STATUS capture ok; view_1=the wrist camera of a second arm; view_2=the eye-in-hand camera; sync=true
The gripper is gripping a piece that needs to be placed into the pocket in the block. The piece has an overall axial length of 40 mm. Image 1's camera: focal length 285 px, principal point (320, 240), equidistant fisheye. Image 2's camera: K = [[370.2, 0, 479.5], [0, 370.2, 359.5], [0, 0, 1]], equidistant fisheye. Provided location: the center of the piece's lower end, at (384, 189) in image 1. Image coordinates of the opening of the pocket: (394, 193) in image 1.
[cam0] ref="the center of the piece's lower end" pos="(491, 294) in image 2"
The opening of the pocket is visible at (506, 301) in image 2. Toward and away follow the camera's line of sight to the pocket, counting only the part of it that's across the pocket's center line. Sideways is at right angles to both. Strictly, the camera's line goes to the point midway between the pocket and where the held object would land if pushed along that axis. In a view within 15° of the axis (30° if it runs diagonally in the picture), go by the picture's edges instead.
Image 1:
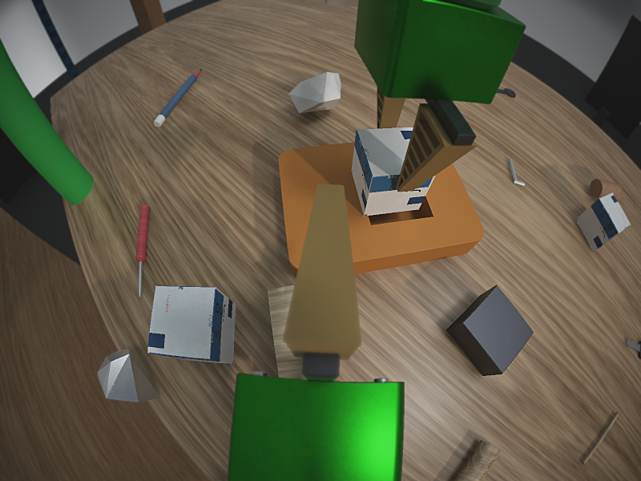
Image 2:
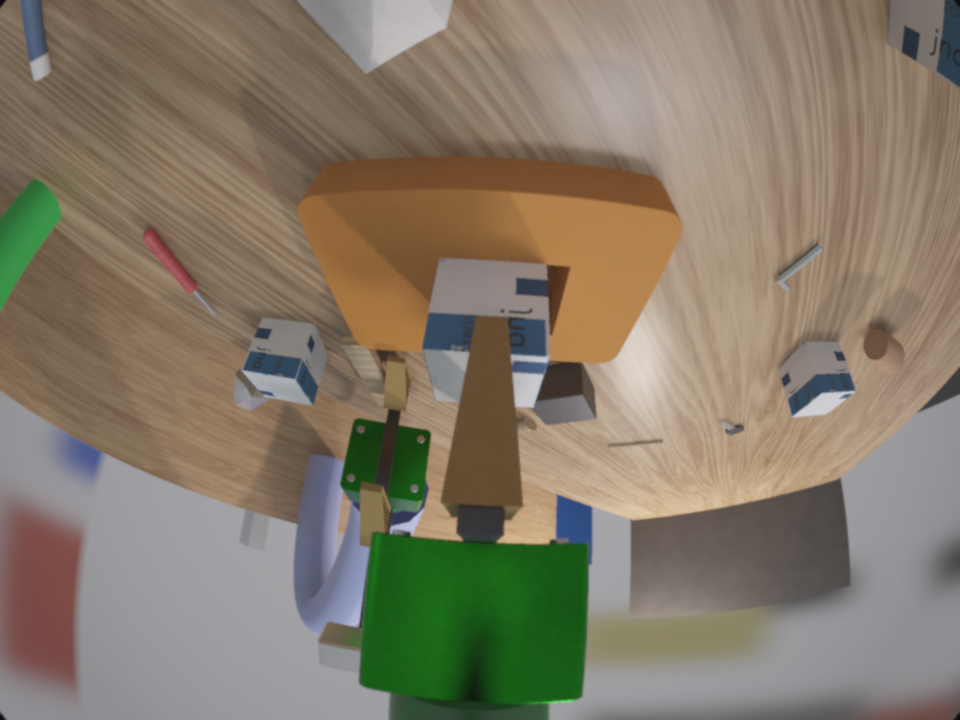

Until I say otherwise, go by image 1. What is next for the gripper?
Shift the piece 7.2 mm right. Then guide it straight in.
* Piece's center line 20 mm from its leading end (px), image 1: (389, 170)
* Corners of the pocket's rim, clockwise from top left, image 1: (355, 171), (412, 166), (433, 216), (370, 225)
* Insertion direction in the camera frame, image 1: [0.01, 0.45, 0.89]
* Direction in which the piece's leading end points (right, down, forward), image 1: [0.01, 0.45, 0.89]
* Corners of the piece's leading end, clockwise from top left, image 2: (441, 258), (545, 264), (533, 325), (448, 319)
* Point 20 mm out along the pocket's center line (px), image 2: (504, 341)
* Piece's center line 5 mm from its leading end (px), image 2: (491, 303)
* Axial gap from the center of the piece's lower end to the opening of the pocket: 0.1 mm
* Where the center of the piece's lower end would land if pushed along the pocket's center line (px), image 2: (491, 294)
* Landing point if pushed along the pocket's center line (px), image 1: (384, 189)
